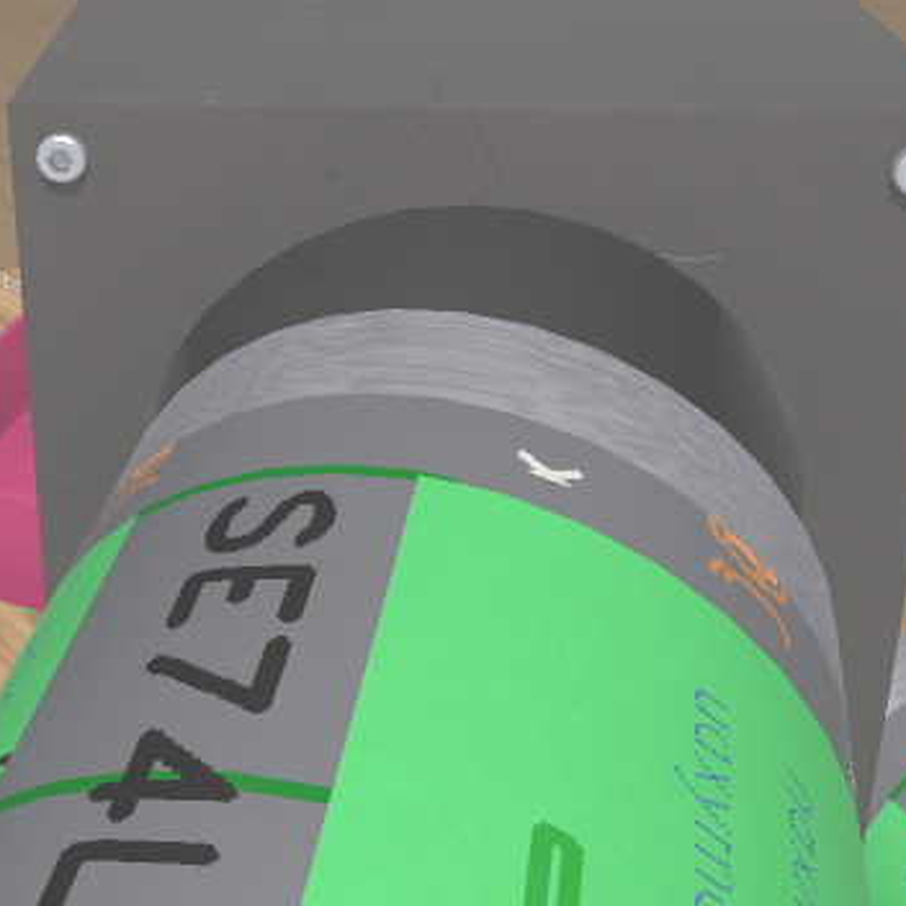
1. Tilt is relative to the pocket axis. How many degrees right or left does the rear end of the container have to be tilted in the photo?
11° right.

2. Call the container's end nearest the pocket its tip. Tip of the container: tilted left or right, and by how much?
Right by 11°

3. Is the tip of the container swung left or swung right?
It's swung right.

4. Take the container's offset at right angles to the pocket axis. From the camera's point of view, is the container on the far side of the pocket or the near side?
The near side

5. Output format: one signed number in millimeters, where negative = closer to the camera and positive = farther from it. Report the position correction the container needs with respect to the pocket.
5

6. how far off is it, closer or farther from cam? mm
closer, 5 mm

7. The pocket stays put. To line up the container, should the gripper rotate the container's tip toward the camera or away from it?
Rotate the tip 3° away from the camera.

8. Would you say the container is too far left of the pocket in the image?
Yes

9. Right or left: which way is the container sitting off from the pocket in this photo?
left

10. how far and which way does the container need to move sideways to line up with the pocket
2 mm right
